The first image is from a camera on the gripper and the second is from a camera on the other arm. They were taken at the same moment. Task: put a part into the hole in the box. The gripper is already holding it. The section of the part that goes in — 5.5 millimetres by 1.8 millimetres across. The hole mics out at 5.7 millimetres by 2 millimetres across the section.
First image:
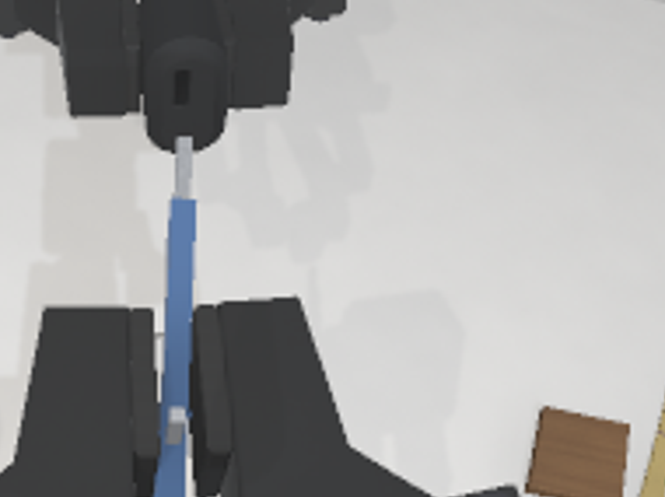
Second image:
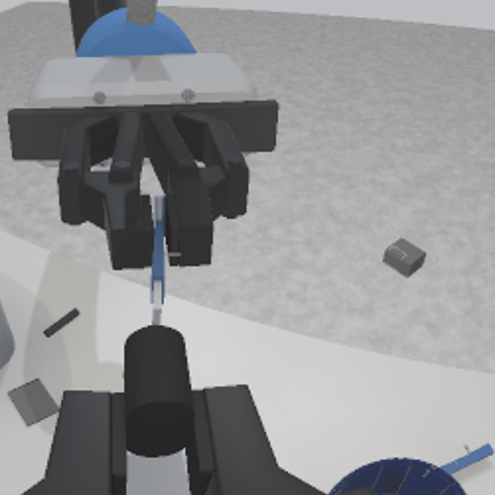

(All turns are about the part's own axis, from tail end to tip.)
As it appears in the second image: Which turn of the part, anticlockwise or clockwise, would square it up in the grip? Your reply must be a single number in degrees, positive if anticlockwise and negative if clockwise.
0
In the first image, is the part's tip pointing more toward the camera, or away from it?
Away
